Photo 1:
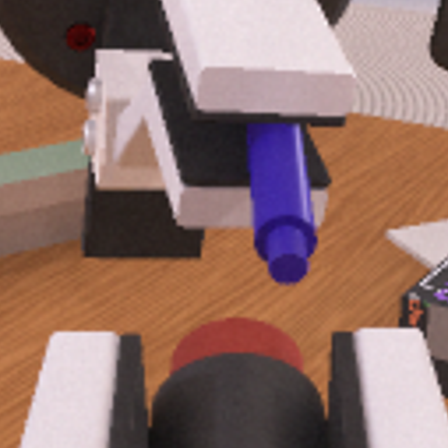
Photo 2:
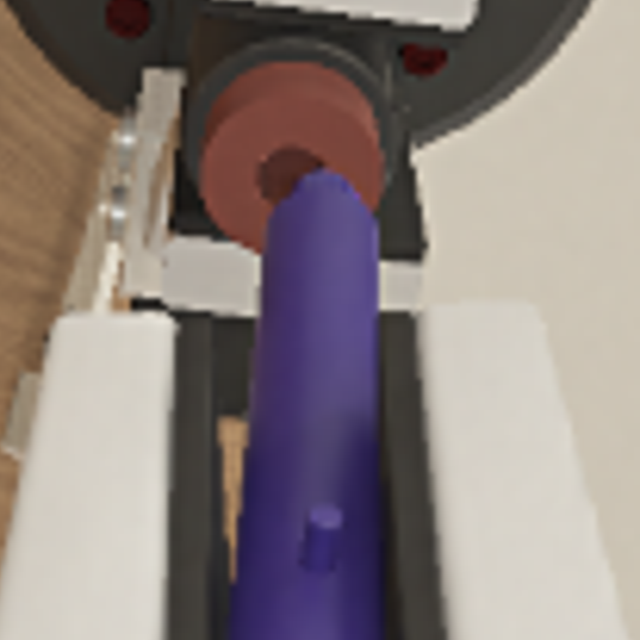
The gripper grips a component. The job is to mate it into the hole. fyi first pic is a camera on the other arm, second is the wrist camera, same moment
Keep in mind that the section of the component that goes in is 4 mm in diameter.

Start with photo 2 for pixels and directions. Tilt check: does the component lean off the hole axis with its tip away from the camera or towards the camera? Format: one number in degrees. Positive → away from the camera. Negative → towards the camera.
-0.4
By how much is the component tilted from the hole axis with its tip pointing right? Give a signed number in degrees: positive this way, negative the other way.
2.6
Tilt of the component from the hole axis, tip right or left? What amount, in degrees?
2.6 deg right
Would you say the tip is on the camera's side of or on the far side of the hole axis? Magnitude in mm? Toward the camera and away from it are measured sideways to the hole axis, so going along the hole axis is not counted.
5.0 mm to the camera's side
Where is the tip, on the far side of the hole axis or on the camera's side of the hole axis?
Camera's side
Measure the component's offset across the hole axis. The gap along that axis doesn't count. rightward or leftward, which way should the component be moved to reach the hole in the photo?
leftward
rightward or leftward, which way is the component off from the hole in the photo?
rightward
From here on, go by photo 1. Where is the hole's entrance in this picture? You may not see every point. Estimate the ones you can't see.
[236, 369]
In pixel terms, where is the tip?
[288, 269]
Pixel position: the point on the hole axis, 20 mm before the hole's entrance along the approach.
[235, 239]
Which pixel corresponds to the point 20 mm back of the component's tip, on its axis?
[277, 169]
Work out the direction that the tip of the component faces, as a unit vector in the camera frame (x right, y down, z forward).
[0.04, 0.56, -0.83]
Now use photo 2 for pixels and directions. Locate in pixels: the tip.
[323, 200]
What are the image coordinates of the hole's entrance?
[292, 179]
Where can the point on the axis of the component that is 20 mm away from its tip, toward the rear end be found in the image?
[315, 379]
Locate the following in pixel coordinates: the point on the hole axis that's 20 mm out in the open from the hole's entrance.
[296, 329]
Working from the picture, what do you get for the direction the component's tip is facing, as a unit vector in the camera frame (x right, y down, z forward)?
[0.01, -0.43, 0.90]
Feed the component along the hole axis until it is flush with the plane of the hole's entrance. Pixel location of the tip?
[317, 108]
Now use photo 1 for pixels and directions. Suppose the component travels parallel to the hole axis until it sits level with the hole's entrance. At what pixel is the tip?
[295, 360]
